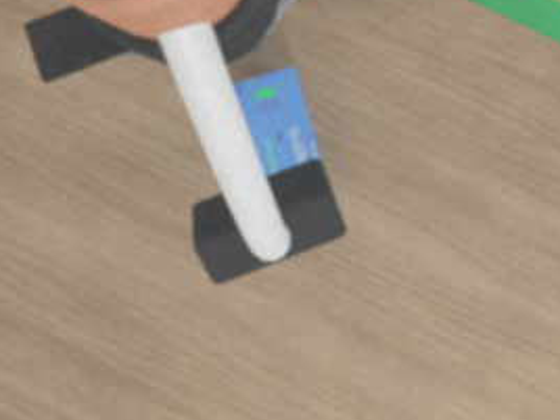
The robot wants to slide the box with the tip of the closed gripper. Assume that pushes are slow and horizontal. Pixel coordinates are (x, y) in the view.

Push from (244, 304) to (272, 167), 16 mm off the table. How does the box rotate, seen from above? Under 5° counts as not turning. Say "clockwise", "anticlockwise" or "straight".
straight
